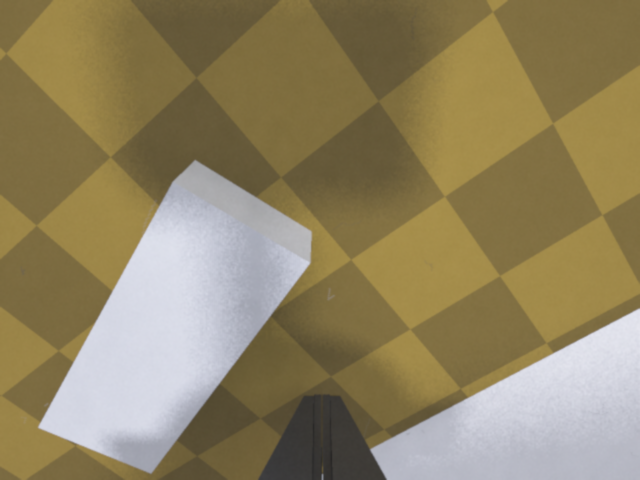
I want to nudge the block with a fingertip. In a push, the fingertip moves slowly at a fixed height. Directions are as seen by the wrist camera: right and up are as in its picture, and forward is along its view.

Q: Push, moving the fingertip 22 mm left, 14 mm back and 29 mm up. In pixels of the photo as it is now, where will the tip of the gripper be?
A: [218, 290]

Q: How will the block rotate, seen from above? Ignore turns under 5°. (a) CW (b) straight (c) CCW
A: c

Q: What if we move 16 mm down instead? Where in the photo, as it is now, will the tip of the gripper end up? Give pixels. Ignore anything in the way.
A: [322, 473]
